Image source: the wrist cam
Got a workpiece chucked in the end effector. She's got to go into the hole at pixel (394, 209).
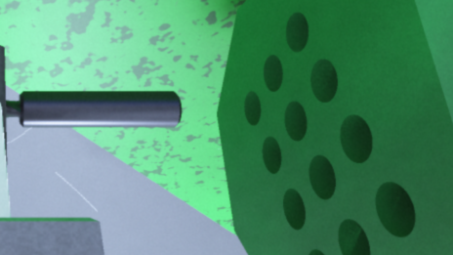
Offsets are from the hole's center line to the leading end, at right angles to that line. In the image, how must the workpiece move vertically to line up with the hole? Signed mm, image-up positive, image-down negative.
-17.6 mm

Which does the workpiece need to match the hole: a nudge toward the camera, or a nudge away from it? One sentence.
It needs a nudge toward the camera.
